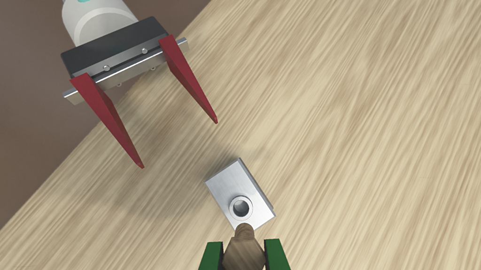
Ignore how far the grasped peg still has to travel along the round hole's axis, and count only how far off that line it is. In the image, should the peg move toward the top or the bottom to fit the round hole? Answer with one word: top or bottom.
top
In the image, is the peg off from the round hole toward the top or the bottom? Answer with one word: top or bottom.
bottom
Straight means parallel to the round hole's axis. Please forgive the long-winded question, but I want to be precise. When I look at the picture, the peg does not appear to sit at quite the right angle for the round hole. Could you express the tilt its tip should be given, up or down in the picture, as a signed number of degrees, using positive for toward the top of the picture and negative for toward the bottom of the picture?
-3°
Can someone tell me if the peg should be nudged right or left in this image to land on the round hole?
It should be nudged left.
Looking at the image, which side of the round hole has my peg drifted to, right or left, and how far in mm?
Right, 4 mm
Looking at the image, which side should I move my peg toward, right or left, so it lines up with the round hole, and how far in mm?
Left, 4 mm
